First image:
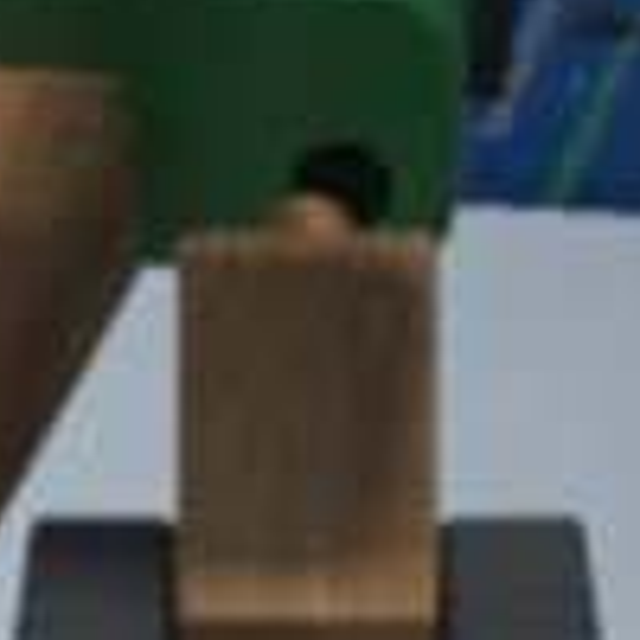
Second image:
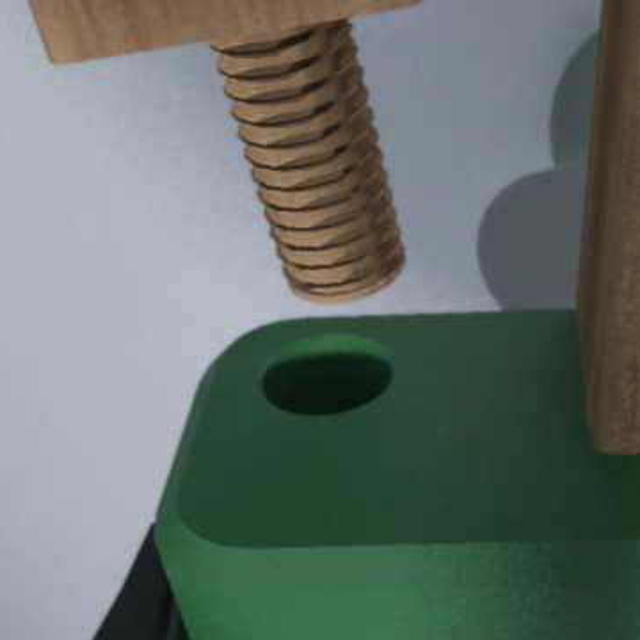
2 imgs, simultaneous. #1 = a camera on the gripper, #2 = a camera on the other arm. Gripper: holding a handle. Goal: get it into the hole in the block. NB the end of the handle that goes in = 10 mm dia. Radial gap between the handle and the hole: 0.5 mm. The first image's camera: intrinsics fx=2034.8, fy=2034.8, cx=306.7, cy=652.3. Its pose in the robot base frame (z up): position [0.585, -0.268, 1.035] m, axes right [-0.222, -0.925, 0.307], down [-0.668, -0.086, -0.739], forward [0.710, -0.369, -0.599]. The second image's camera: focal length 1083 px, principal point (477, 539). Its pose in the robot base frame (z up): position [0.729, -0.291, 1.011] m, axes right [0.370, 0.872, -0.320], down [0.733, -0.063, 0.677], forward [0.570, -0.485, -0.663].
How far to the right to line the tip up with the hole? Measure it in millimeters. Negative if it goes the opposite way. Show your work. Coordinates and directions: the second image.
Tip at (347, 272), hole at (326, 372)
Gap along the axis ≈ 8.4 mm
Pushed straight in, it lands at (360, 359)
Its miss has a component of 35.2 px to the right
Scale that way ≈ 11.85 px/mm
Offset = 35.2 / 11.85 = 3.0 mm
So: -3.0
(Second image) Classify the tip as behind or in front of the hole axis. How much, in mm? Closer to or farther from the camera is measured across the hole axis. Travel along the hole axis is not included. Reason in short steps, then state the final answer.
The second image: tip at (347, 272), hole at (326, 372)
The first image: tip at (307, 242), hole at (341, 192)
Let g be the gap along the axis, d the offset away from the second image's camera, and s the offset to the right in the second image
s ≈ 3.0 mm
In the second image it looks 7.6 mm out along the axis: 0.82 g + 0.57 d - 0.01 s = 7.6
In the first image it looks 5.6 mm out along the axis: 0.42 g + 0.84 d + 0.35 s = 5.6
Solving: g = 8.5 mm, d = 1.2 mm
So: behind, 1.2 mm
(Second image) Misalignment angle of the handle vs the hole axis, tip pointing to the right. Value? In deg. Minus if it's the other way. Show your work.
Tip at (347, 272)
10 mm back along its center line: (314, 154)
If it were straight, that would be at (329, 152)
The difference has a component of 15.5 px to the left
At about 13.67 px/mm, that's 15.5 / 13.67 = 1.1 mm
Its tail end leans asin(1.1 / 10) = 6° that way, so its tip points to the right
So: +6
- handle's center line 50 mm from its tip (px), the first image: (307, 509)
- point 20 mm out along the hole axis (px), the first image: (321, 280)
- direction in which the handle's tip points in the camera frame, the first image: [0.00, -0.60, 0.80]
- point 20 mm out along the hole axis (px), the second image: (286, 142)
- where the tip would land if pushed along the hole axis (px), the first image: (316, 207)
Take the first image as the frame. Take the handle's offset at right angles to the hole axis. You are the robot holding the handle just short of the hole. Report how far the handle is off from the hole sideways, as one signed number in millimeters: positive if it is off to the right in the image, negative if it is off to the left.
-2.2 mm
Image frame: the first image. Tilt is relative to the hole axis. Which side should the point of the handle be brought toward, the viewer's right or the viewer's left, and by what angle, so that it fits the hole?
The viewer's right, 6°
